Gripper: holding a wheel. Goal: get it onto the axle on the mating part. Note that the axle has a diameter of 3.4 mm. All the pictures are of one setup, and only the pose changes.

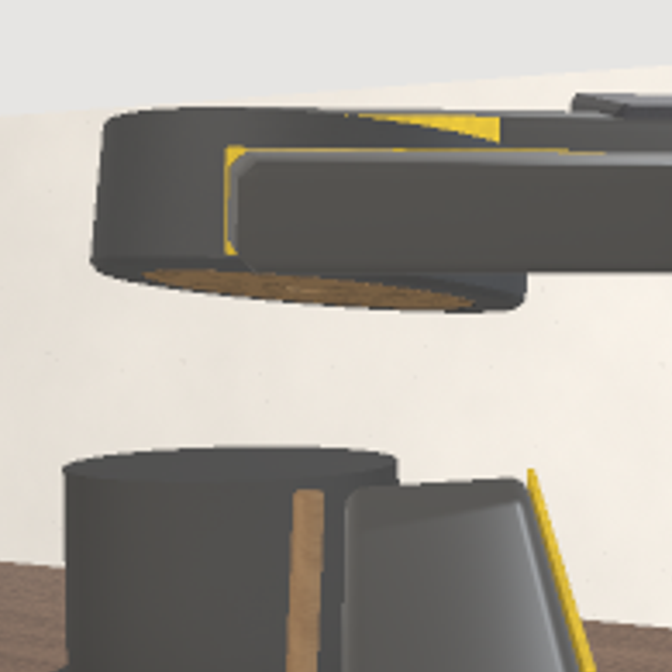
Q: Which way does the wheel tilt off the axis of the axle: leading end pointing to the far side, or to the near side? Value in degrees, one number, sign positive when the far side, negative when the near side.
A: -9
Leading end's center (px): (308, 290)

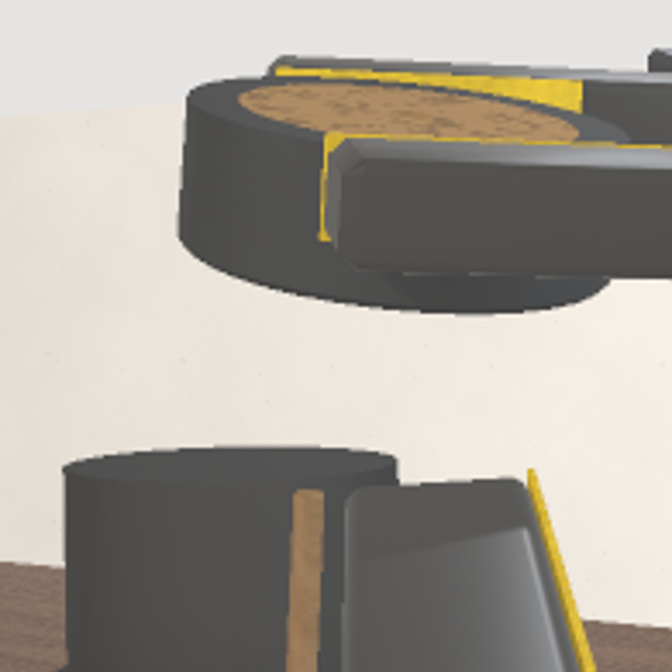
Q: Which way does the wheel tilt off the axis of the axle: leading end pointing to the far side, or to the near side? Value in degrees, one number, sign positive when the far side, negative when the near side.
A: 10
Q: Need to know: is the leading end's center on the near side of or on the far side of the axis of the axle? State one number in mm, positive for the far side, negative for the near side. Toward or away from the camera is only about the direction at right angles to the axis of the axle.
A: 0
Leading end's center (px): (394, 256)

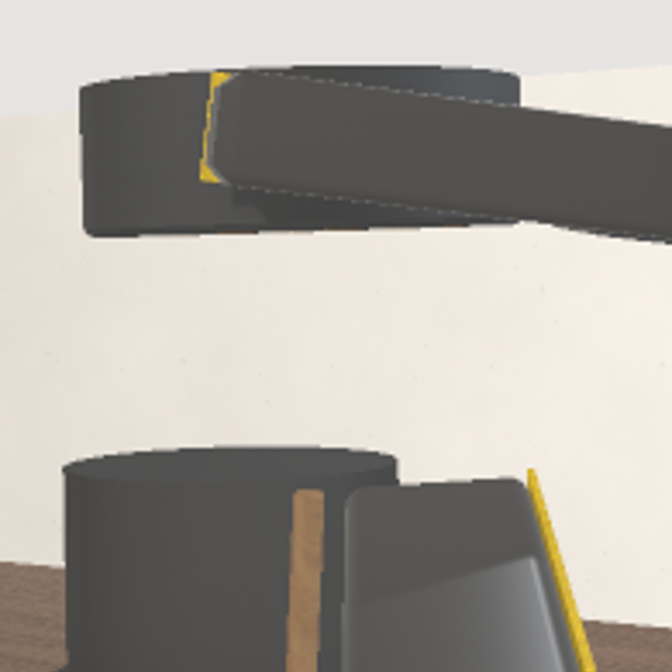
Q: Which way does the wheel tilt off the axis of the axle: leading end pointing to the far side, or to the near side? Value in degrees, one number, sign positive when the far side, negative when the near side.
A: -3
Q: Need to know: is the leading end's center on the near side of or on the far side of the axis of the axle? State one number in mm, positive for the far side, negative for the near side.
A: -1
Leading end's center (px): (305, 231)

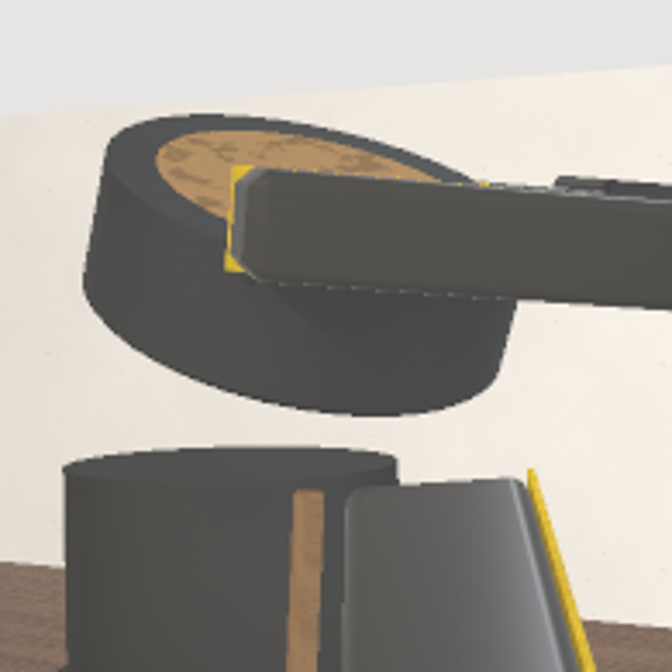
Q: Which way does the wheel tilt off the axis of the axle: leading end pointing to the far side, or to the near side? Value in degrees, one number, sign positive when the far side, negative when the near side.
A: 17
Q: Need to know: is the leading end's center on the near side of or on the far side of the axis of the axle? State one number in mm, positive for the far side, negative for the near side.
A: 5
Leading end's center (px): (293, 320)

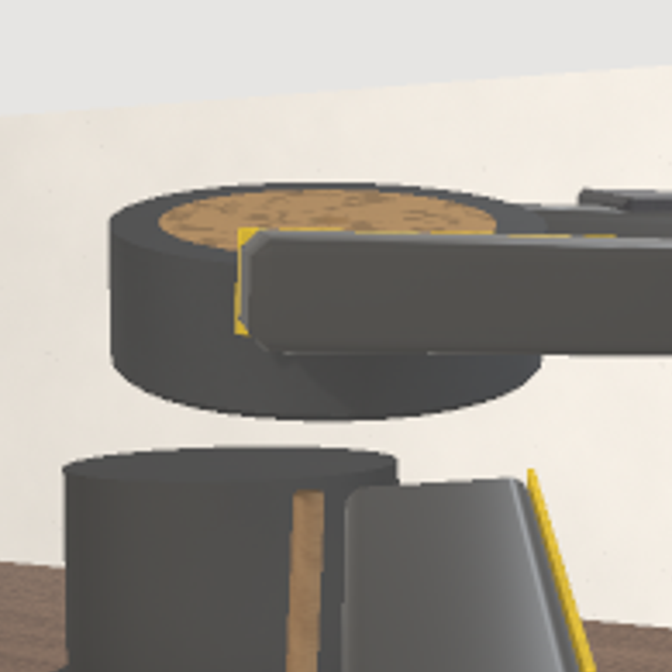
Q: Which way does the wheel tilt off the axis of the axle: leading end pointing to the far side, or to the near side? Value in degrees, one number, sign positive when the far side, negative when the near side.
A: 9
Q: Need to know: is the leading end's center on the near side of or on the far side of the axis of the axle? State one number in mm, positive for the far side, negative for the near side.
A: 2
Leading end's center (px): (327, 359)

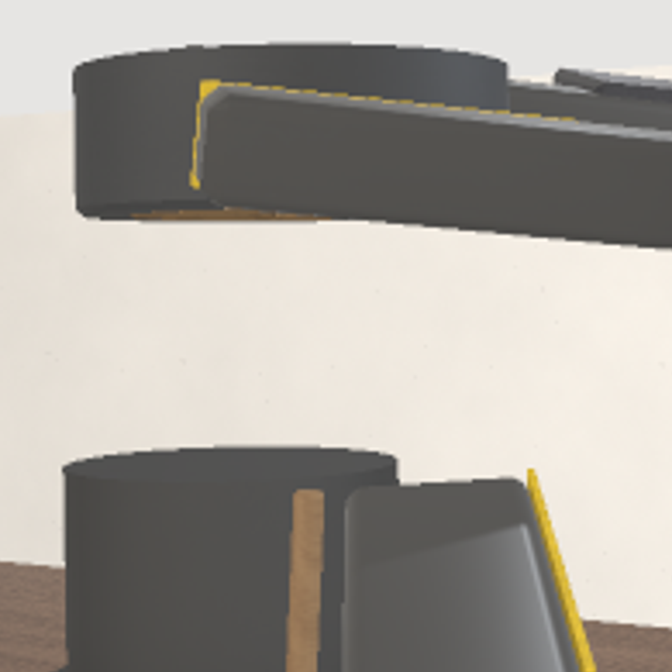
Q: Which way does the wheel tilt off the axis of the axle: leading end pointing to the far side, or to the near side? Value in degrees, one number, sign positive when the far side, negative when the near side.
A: -4
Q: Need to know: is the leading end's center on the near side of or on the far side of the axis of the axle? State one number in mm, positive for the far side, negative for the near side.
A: 2
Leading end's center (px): (294, 214)
